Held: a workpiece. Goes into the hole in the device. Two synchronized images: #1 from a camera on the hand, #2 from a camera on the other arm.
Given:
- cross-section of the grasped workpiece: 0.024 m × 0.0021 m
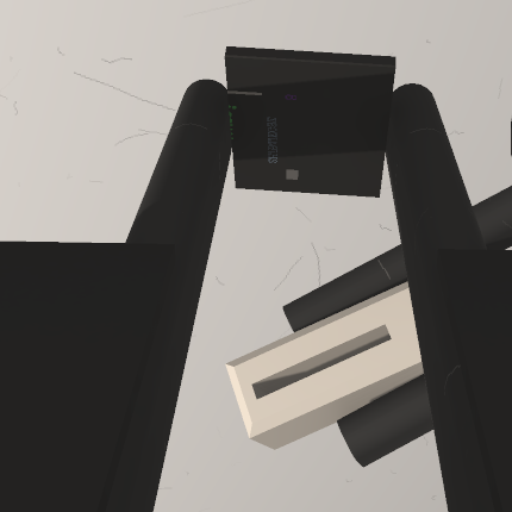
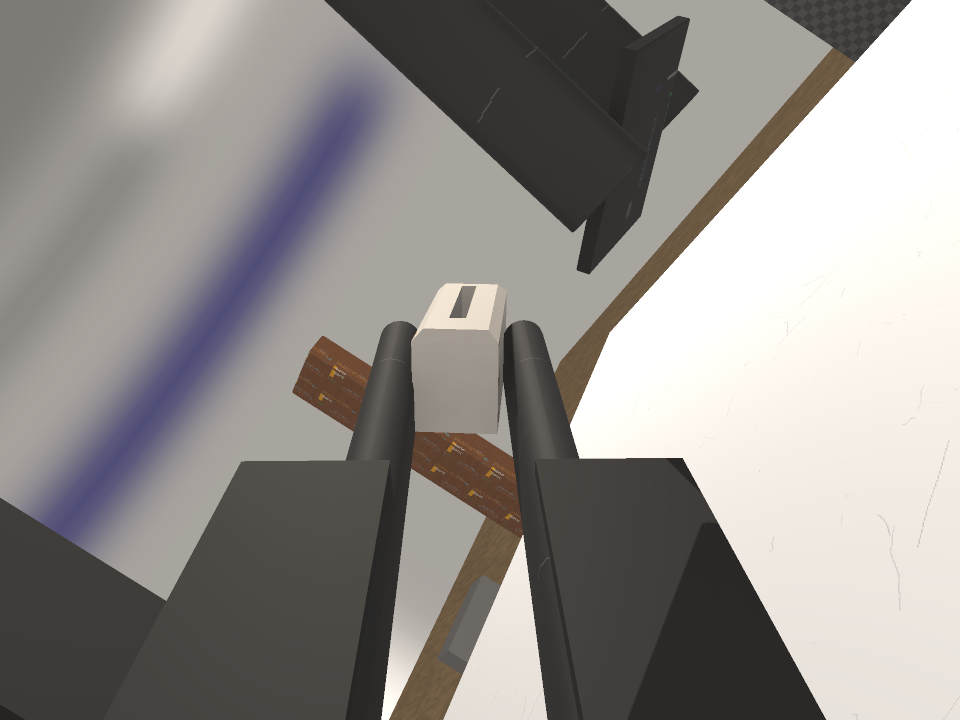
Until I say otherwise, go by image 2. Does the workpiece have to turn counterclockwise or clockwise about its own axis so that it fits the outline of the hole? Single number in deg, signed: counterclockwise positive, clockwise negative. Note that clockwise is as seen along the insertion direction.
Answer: 23
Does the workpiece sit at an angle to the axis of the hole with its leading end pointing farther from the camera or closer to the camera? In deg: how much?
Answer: 19° farther
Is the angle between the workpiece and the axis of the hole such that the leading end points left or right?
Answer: Left
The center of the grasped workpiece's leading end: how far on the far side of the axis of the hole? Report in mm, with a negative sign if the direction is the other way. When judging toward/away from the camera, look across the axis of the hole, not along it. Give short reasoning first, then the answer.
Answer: Image 2: leading end at (610, 242), hole at (463, 300)
Image 1: leading end at (307, 188), hole at (321, 361)
Let g be the gap along the axis, d the offset away from image 2's camera, and s the offset to the right in image 2
s ≈ 24.2 mm
In image 2 it looks 9.3 mm out along the axis: 0.97 g + 0.23 d - 0.02 s = 9.3
In image 1 it looks -20.0 mm across the axis (down is positive): 0.89 d - 0.46 s = -20.0
Solving: g = 12.4 mm, d = -10.0 mm
So: -10.0
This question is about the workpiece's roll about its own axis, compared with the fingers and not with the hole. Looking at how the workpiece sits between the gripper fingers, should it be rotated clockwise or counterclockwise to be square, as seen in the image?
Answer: Counterclockwise
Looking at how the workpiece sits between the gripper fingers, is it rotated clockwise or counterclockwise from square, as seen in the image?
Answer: Clockwise
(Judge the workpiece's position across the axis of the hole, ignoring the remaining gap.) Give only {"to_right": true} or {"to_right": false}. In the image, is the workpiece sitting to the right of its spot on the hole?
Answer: {"to_right": true}
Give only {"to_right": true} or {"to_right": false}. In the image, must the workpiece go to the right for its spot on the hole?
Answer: {"to_right": false}
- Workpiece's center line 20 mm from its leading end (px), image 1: (309, 111)
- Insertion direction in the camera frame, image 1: [0.24, 0.42, 0.88]
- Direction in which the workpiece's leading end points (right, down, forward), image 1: [-0.03, 0.63, 0.78]
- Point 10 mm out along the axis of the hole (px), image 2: (463, 244)
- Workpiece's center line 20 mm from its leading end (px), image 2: (639, 118)
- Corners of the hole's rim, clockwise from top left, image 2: (462, 285), (476, 286), (465, 318), (449, 317)
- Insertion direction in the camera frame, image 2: [0.00, 0.96, 0.29]
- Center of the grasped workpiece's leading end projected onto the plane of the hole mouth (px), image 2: (606, 317)
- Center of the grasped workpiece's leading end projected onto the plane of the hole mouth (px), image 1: (325, 214)
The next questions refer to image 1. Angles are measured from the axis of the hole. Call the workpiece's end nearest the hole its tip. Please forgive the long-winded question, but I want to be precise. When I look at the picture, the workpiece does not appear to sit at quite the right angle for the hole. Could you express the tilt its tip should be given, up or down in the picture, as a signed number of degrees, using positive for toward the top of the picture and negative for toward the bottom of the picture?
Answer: +13°
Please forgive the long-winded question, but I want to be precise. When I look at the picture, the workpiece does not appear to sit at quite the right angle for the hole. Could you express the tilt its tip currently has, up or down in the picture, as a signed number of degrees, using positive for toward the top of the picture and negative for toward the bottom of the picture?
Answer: -13°
